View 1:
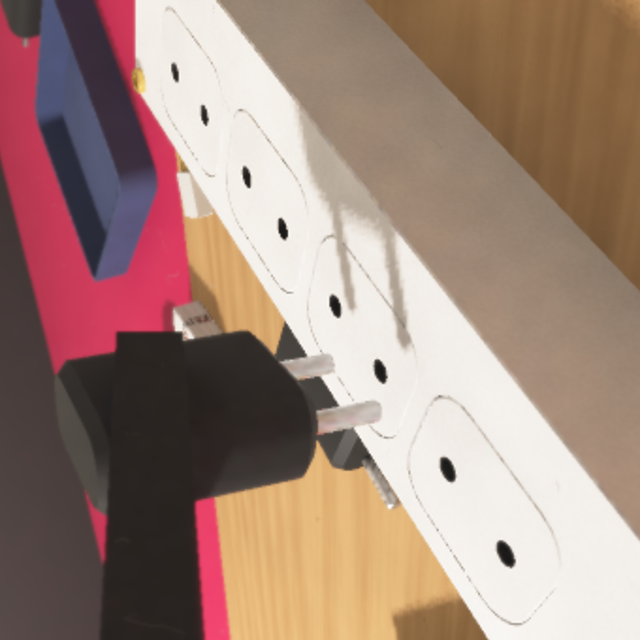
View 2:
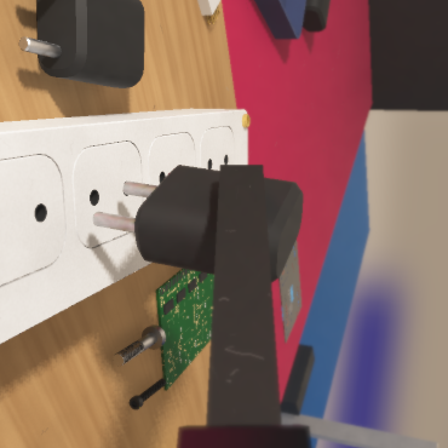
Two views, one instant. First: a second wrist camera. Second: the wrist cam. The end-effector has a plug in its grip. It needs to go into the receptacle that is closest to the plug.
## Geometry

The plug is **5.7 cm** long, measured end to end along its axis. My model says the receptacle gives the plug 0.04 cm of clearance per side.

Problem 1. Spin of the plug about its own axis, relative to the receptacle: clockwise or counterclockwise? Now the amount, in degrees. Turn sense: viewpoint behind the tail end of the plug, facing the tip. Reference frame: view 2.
Counterclockwise, 20°
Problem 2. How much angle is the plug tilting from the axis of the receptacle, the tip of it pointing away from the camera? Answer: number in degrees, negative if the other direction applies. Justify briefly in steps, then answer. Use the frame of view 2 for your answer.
If it were straight, the plug would be seen about 57° from end-on
It's seen about 62° from end-on
Its tail end leans 62 - 57 = 5° away from the camera, so its tip points towards the camera
So: -5
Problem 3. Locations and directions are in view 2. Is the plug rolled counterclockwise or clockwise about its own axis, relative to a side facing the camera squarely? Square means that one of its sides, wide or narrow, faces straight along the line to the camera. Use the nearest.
Counterclockwise
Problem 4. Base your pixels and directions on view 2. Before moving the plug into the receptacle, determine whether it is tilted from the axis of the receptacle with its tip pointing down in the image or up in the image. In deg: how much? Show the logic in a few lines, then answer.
Tip at [111, 202]
50 mm back along its center line: [267, 229]
If it were straight, that would be at [265, 215]
The difference has a component of 14.2 px down in the image
At about 3.55 px/mm, that's 14.2 / 3.55 = 4.0 mm
Its tail end leans asin(4.0 / 50) = 5° that way, so its tip points up in the image
So: Up, 5°
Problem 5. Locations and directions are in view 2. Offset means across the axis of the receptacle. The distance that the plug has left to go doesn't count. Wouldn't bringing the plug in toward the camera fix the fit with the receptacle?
No
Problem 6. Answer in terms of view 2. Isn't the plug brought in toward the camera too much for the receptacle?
Yes
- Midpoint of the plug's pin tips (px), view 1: [353, 385]
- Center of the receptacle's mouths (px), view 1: [357, 337]
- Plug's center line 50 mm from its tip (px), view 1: [110, 432]
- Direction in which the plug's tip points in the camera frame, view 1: [0.95, -0.19, 0.25]
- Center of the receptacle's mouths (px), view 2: [111, 192]
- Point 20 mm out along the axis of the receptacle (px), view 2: [165, 197]
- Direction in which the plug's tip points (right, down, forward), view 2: [-0.95, -0.17, 0.26]
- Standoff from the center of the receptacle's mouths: 7.2 mm
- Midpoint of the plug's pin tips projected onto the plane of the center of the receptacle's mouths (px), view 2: [91, 200]
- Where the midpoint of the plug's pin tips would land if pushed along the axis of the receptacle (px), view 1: [385, 375]
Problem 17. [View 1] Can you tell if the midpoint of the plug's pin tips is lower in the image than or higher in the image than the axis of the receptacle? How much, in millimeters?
Lower, 9.0 mm
